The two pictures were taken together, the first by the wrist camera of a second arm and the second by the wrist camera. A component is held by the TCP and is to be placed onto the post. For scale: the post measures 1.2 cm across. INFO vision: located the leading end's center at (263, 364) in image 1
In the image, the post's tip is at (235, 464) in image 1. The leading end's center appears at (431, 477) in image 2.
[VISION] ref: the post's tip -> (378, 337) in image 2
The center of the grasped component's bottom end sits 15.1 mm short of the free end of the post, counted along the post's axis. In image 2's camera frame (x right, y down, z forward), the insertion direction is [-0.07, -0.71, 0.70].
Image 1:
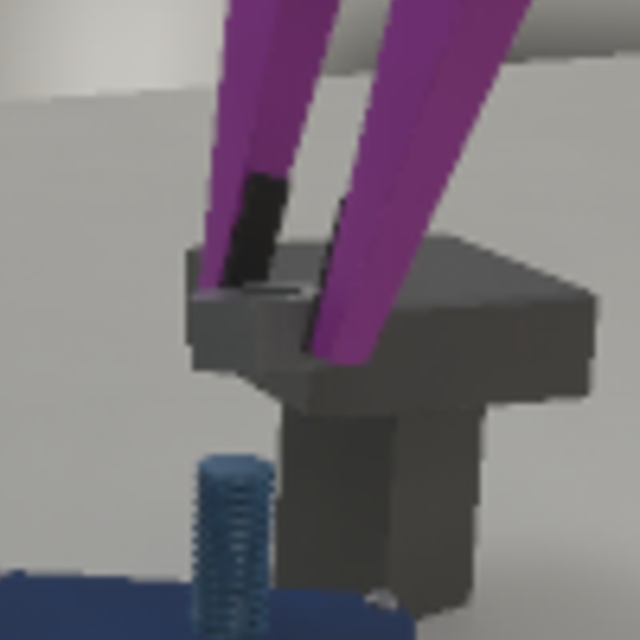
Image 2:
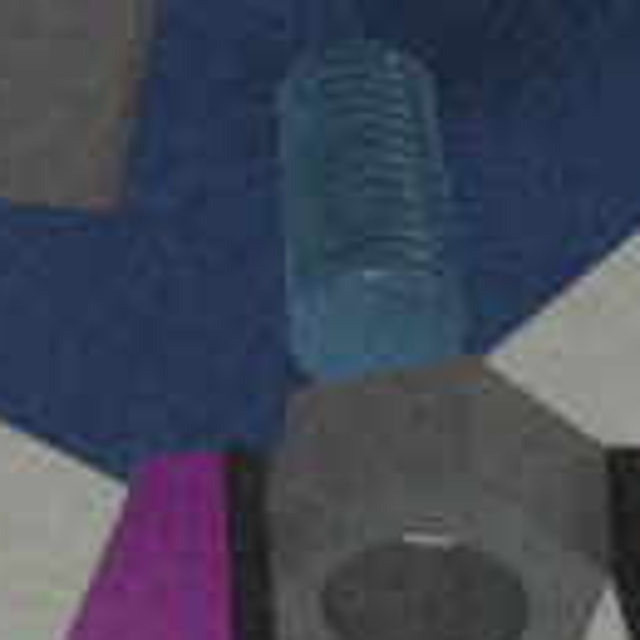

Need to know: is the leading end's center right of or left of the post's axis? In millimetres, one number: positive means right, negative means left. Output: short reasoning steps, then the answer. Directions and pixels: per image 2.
Leading end at (431, 477), post at (378, 337)
Gap along the axis ≈ 15.1 mm
Pushed straight on, it lands at (412, 306)
Its miss has a component of 36.2 px right
Scale that way ≈ 15.22 px/mm
Offset = 36.2 / 15.22 = 2.4 mm
Answer: +2.4
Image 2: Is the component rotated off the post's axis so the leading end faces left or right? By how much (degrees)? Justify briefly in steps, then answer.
Leading end at (431, 477)
10 mm back along its center line: (424, 604)
If it were straight, that would be at (446, 605)
The difference has a component of 21.9 px left
At about 17.31 px/mm, that's 21.9 / 17.31 = 1.3 mm
Its rear end leans asin(1.3 / 10) = 7° that way, so its leading end points right
Answer: 7° right
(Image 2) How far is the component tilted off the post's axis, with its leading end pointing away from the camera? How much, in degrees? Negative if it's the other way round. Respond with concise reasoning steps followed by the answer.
Leading end at (431, 477)
10 mm back along its center line: (424, 604)
If it were straight, that would be at (446, 605)
The difference has a component of 1.9 px closer to the camera
At about 10.92 px/mm, that's 1.9 / 10.92 = 0.2 mm
Its rear end leans asin(0.2 / 10) = 1° that way, so its leading end points farther from the camera
Answer: +1
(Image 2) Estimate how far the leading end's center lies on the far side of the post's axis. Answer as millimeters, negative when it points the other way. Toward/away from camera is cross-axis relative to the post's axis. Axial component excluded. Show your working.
Image 2: leading end at (431, 477), post at (378, 337)
Image 1: leading end at (263, 364), post at (235, 464)
Let g be the gap along the axis, d the offset away from image 2's camera, and s the offset to the right in image 2
s ≈ 2.4 mm
In image 2 it looks 8.8 mm out along the axis: 0.7 g + 0.71 d - 0.01 s = 8.8
In image 1 it looks 14.4 mm out along the axis: 0.96 g - 0.19 d - 0.21 s = 14.4
Solving: g = 15.0 mm, d = -2.4 mm
Answer: -2.4
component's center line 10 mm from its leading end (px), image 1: (260, 294)
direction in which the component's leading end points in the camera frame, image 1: [0.04, 0.98, 0.20]
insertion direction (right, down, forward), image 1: [-0.02, 0.95, 0.31]
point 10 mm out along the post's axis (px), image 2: (390, 447)
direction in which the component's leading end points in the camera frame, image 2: [0.06, -0.71, 0.70]
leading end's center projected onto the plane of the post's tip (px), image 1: (258, 465)
